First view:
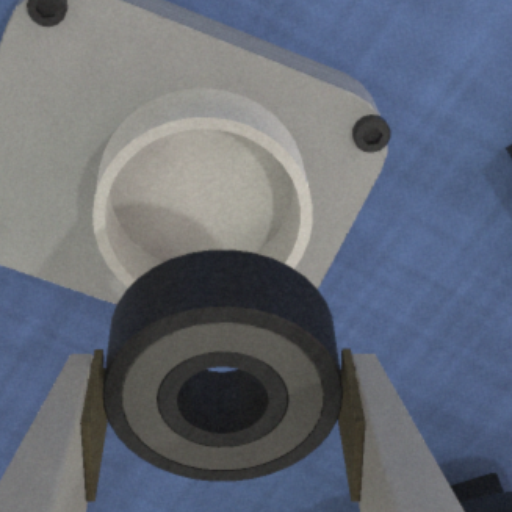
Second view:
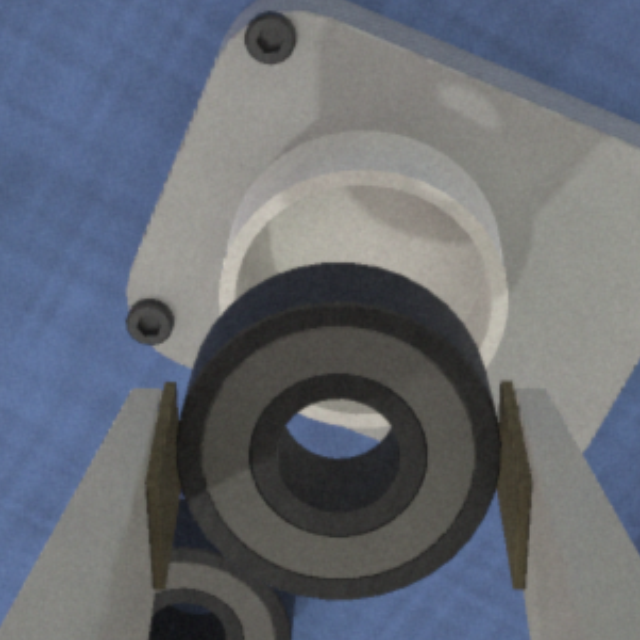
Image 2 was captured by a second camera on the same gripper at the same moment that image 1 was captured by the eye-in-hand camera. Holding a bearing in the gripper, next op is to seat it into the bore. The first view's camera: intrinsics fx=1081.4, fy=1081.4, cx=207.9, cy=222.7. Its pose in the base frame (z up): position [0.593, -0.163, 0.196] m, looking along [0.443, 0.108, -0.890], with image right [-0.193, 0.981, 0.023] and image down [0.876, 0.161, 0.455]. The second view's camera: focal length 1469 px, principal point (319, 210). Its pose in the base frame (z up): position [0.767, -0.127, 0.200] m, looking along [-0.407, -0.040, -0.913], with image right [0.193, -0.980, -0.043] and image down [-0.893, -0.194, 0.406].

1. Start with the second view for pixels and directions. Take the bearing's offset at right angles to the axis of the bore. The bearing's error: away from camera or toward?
Toward the camera.

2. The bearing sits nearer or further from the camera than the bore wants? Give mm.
Nearer, 3.9 mm.

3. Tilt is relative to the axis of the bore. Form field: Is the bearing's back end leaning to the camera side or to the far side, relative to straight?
The back end leans 8° to the camera side.

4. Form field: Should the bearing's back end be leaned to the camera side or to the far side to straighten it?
The back end should be leaned 8° to the far side.

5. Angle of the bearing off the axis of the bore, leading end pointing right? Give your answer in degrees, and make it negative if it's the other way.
-1

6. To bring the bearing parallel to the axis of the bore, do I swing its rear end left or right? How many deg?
Left, 1°
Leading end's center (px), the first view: (222, 339)
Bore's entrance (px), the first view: (203, 219)
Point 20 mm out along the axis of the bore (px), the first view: (205, 276)
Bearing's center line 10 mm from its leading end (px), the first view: (222, 385)
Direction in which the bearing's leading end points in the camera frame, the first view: [0.00, -0.57, 0.82]
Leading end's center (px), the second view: (338, 405)
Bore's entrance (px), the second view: (362, 303)
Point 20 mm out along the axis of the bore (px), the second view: (360, 380)
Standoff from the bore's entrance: 32.4 mm
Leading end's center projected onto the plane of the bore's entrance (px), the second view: (346, 276)
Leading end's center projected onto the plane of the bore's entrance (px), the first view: (215, 239)

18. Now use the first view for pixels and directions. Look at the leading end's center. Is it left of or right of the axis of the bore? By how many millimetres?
Right, 2.1 mm
